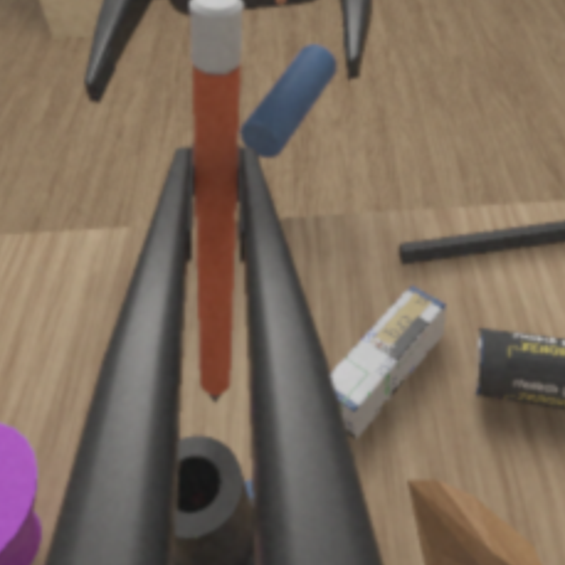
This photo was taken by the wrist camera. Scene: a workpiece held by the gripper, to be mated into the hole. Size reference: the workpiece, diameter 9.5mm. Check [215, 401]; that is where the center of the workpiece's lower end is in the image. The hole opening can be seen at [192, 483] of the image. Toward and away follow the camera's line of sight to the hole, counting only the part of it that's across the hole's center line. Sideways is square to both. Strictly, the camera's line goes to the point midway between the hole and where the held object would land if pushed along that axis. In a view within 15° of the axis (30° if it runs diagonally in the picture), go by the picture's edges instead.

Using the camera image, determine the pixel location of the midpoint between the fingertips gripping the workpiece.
[215, 159]
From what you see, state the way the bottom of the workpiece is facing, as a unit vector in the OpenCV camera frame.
[-0.03, 0.76, 0.65]
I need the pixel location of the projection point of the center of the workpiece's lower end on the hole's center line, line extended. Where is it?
[189, 474]
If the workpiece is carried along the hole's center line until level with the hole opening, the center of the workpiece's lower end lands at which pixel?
[217, 410]
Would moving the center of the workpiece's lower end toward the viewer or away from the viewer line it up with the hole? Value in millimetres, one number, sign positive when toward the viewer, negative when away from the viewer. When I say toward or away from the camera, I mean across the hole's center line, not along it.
19.0
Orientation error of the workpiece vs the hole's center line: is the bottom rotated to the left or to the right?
left
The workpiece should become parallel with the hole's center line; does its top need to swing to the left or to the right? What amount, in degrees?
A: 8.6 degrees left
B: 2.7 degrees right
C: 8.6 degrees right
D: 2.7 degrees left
A
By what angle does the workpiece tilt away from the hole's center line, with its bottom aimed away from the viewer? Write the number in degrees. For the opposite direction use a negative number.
3.4
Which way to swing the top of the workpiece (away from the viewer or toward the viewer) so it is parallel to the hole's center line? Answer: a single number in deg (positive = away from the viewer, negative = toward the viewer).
3.4
